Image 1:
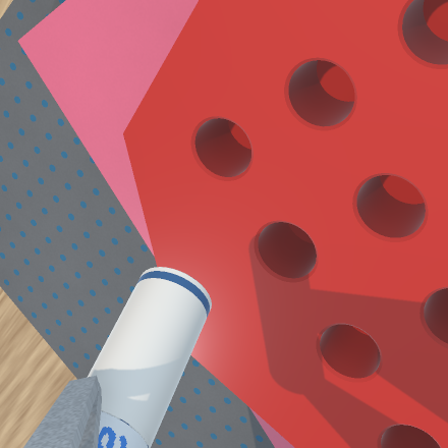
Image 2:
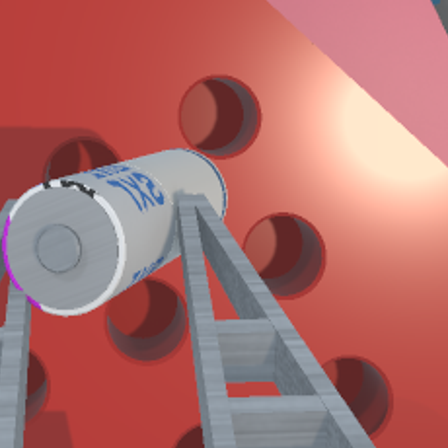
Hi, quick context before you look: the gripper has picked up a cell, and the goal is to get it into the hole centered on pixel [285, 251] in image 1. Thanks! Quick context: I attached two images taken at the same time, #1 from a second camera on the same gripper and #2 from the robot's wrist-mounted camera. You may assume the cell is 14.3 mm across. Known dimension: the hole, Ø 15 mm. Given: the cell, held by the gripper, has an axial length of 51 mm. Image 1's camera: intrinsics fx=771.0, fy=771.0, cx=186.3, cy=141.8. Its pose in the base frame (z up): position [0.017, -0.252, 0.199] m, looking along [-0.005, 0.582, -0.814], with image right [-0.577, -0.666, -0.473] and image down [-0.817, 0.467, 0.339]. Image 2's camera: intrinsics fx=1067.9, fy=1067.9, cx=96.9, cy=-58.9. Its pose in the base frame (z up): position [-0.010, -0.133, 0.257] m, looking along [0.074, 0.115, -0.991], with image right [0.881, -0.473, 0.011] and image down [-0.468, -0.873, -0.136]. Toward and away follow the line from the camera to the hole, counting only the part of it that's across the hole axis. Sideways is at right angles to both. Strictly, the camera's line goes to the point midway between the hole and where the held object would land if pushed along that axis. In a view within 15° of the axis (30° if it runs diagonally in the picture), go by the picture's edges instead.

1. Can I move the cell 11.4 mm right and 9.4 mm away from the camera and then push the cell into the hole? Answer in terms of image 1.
Not yet. Swing the cell's tail end 15° left and 14° towards the camera, pivoting on its tip. Then make that move, and slide it straight in.
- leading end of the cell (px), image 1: (176, 291)
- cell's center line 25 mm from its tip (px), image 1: (119, 408)
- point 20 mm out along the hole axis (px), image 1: (251, 293)
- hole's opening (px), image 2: (84, 179)
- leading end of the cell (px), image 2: (181, 196)
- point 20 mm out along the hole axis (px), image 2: (84, 189)
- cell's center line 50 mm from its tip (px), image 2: (61, 248)
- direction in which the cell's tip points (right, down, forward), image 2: [0.33, 0.11, 0.94]
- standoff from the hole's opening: 45.6 mm
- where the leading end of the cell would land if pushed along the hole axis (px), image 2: (160, 172)
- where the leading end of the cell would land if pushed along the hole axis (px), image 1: (270, 194)
